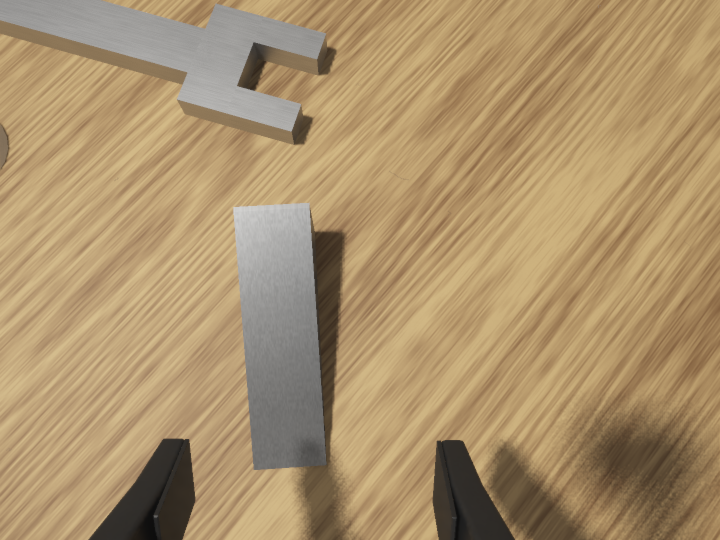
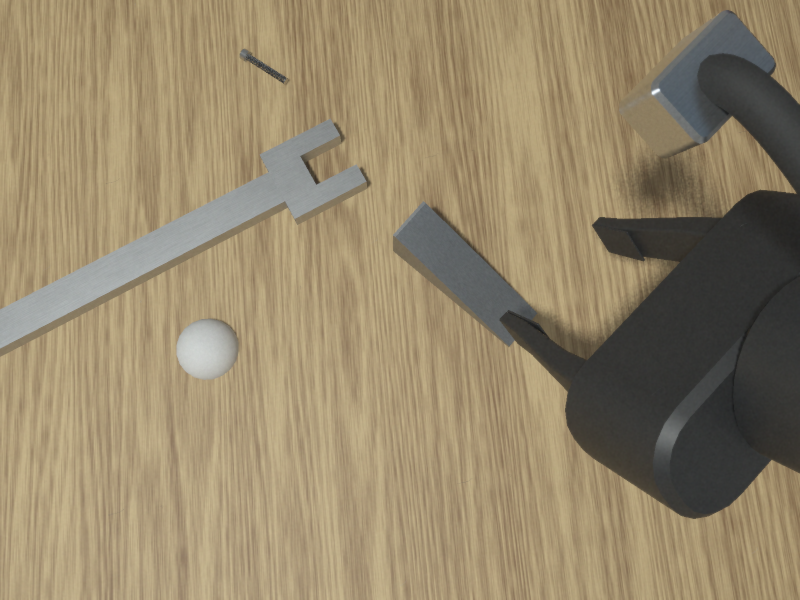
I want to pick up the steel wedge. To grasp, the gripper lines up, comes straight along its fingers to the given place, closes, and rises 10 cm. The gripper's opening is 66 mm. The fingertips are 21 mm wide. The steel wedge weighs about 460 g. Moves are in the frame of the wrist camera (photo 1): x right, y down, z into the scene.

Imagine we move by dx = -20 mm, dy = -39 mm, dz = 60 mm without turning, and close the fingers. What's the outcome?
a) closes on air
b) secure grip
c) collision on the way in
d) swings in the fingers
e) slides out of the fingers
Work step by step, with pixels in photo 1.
Open fingertips: [181, 313] and [360, 314]
Their height above the table: 37 mm
Way in: clear.
Between the pads: nothing. They close 10 mm short of it.
Answer: a

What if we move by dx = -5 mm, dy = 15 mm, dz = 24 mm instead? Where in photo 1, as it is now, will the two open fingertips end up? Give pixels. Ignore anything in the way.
[198, 491] and [410, 493]

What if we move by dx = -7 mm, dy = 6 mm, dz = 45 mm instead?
[208, 447] and [399, 448]

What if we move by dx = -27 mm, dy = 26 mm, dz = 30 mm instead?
[134, 520] and [340, 521]

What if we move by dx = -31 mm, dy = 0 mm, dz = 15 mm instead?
[102, 453] and [324, 454]
